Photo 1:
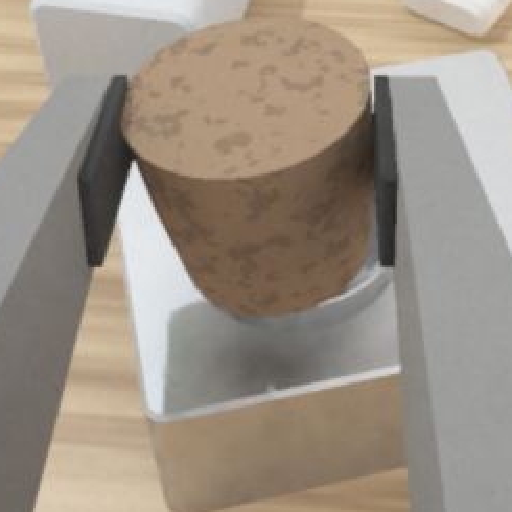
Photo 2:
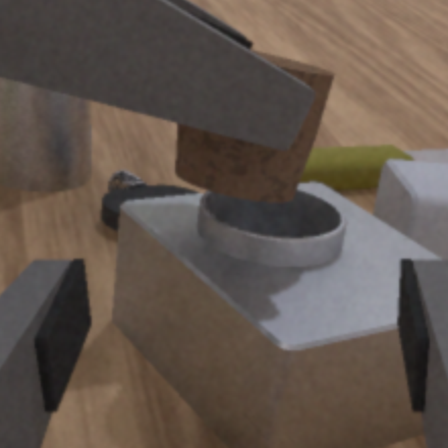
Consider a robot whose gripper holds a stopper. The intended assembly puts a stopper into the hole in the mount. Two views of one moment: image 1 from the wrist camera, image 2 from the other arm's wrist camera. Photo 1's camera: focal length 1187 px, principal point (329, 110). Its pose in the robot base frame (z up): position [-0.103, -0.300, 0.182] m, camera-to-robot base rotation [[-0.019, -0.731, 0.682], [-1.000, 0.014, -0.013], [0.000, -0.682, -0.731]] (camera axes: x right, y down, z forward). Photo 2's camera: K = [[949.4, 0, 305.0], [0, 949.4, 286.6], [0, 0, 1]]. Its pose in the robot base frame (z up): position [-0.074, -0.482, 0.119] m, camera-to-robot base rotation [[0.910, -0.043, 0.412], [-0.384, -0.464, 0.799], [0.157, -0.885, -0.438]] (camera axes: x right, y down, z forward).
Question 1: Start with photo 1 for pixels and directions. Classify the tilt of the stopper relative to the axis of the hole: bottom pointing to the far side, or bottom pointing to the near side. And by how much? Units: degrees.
Near side, 7°

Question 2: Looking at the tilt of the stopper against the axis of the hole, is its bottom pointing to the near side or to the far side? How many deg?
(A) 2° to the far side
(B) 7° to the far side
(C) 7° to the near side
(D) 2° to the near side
C

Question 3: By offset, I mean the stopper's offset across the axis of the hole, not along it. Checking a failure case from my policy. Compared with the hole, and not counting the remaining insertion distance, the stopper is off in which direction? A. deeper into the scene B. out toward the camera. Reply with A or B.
B

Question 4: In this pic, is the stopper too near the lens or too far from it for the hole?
Too near

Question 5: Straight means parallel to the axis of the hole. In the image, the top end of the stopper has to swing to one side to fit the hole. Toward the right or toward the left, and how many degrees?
Toward the right, 7°

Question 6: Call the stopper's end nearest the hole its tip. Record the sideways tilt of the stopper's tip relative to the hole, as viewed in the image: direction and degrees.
Right, 7°
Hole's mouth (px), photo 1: (292, 213)
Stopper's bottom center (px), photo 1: (278, 243)
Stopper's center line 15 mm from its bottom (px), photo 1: (261, 168)
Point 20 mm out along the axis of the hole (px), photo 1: (289, 125)
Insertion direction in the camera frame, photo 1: [0.00, 0.68, 0.73]
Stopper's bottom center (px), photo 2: (234, 184)
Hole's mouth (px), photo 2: (274, 208)
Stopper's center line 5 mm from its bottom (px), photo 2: (239, 163)
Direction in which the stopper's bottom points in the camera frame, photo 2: [-0.22, 0.93, 0.28]
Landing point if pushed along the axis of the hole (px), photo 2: (232, 205)
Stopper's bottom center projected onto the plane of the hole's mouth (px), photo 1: (279, 265)

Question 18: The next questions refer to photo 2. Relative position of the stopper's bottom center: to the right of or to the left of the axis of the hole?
Left

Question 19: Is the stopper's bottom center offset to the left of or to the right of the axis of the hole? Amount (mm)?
Left, 9.6 mm
